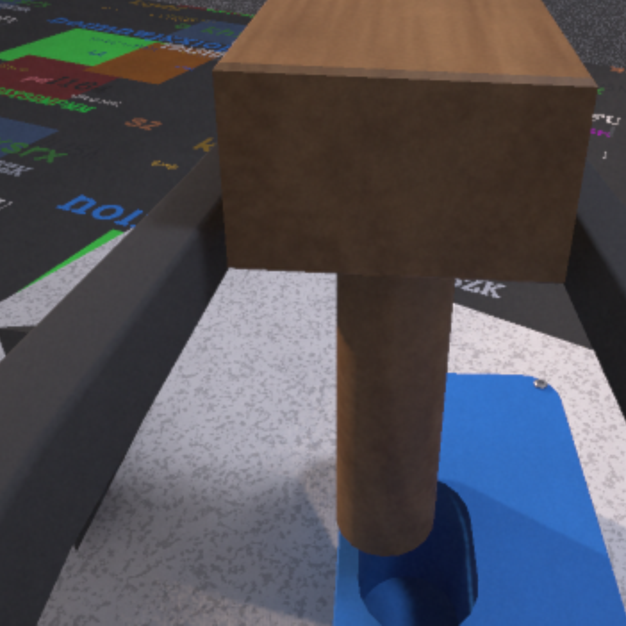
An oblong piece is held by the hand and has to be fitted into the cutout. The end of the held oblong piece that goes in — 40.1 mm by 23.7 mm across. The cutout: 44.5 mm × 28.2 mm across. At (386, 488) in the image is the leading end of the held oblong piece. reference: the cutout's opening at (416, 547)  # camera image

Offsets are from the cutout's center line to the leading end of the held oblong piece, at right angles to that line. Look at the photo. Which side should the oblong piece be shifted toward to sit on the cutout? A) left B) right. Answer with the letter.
B
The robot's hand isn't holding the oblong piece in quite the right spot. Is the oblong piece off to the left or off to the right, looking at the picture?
It's off to the left.
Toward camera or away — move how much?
10.3 mm toward the camera.
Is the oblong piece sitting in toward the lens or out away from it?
out
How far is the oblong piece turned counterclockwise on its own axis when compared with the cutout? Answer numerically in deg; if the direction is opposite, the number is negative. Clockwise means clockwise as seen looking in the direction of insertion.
-2
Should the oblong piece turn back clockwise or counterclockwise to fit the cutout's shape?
counterclockwise
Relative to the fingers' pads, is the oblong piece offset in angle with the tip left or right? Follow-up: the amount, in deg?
0°
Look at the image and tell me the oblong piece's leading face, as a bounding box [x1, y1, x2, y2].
[341, 433, 428, 554]
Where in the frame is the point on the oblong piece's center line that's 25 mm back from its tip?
(389, 413)
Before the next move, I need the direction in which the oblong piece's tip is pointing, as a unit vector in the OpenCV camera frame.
[-0.03, 0.89, 0.46]
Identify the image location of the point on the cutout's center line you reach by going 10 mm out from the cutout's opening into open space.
(418, 519)
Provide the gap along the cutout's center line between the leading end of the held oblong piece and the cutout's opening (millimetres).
7.8
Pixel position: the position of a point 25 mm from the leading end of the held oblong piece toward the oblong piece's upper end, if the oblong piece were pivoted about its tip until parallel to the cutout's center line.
(389, 413)
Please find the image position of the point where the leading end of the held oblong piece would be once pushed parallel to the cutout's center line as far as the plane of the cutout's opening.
(385, 510)
